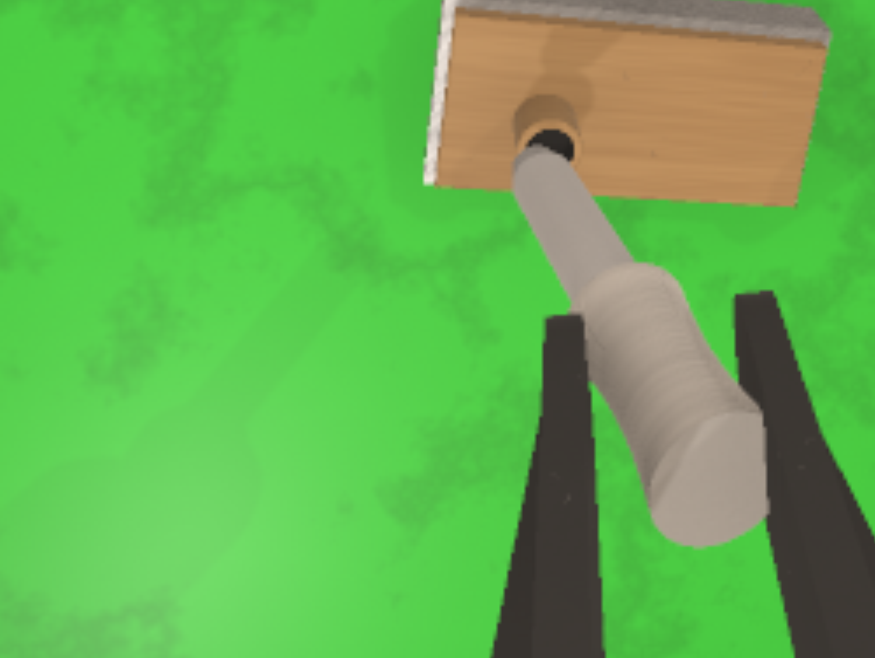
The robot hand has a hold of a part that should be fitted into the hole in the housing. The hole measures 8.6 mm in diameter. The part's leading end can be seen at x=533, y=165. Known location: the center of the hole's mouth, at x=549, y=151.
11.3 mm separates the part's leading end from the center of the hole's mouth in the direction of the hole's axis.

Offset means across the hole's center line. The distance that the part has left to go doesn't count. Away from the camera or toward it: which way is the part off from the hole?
toward
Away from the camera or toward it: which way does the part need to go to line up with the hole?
away
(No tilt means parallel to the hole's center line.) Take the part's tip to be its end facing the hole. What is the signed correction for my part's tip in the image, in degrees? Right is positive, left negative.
10°
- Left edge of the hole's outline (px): x=526, y=156
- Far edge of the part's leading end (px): x=537, y=185
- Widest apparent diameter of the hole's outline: 48 px
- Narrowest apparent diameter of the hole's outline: 43 px
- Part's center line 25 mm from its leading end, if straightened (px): x=544, y=238
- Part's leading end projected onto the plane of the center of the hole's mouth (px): x=529, y=137
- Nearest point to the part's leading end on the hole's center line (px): x=554, y=180
